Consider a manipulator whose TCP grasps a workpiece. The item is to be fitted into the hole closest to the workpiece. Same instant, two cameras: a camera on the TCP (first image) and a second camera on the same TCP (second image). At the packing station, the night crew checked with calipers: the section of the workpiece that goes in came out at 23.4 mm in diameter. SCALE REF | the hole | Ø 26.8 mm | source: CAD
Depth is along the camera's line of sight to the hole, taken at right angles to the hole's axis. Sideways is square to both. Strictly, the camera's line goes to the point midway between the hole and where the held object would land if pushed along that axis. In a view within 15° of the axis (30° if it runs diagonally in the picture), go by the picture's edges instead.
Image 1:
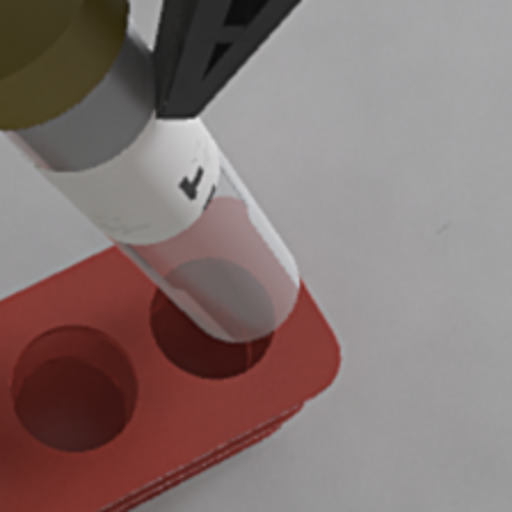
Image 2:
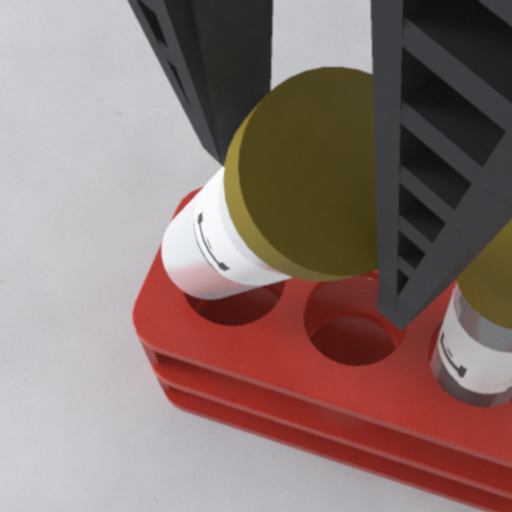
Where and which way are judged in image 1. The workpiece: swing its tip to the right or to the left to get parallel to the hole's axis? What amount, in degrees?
Left, 23 degrees
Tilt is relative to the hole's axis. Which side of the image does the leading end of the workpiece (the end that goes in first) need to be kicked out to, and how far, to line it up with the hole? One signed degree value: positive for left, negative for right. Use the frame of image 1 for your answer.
23°
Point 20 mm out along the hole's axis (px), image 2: (227, 242)
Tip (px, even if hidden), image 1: (242, 287)
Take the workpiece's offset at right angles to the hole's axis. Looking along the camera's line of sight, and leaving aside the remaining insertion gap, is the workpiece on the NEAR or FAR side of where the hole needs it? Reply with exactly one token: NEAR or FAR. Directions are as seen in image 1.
FAR
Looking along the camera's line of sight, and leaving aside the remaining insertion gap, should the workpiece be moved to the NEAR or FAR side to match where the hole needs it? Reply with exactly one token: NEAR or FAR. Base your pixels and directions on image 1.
NEAR
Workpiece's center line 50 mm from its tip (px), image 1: (162, 192)
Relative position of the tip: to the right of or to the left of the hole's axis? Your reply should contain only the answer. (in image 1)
Right
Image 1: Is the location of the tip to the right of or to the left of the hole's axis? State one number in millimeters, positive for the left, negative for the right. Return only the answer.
-2.2
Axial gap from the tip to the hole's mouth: 12.6 mm
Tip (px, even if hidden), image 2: (209, 252)
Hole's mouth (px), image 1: (212, 317)
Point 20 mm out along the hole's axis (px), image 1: (227, 290)
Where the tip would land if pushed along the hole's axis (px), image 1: (232, 304)
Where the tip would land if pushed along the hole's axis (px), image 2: (213, 273)
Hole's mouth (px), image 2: (233, 277)
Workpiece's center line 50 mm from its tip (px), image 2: (248, 228)
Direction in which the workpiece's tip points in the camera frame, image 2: [-0.27, 0.01, 0.96]
